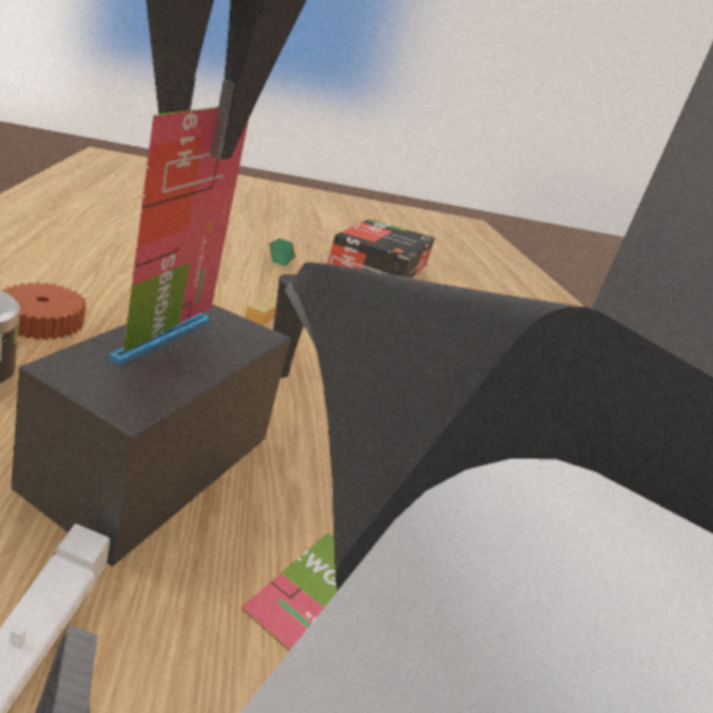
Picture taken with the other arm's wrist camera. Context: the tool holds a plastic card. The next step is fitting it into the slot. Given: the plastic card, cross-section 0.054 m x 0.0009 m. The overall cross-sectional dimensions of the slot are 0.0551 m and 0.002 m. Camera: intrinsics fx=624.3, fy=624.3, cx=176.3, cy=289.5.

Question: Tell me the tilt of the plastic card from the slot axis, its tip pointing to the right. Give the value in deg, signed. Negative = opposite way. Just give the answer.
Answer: 0
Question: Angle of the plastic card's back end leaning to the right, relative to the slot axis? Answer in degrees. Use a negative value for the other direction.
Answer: 0
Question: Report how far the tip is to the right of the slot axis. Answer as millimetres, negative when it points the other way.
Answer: 2
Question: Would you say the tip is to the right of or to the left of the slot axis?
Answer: right
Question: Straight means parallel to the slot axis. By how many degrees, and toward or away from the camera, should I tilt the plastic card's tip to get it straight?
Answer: 5 degrees, toward the camera.
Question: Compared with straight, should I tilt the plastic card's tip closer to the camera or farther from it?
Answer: Closer to the camera.
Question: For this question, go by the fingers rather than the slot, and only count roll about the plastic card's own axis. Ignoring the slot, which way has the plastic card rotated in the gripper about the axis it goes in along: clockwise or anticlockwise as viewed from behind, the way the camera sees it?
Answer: anticlockwise
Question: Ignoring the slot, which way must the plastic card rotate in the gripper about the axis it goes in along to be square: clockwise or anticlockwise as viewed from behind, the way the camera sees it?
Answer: clockwise
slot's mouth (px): [164, 333]
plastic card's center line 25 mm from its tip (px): [180, 272]
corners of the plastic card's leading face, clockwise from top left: [125, 350], [208, 307], [209, 308], [127, 352]
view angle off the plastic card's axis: 59°
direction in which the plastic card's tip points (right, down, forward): [-0.15, 0.87, 0.47]
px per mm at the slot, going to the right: 2.5
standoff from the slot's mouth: 4 mm
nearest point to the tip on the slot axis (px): [165, 325]
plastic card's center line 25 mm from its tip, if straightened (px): [180, 269]
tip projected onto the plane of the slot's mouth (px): [169, 336]
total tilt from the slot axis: 5°
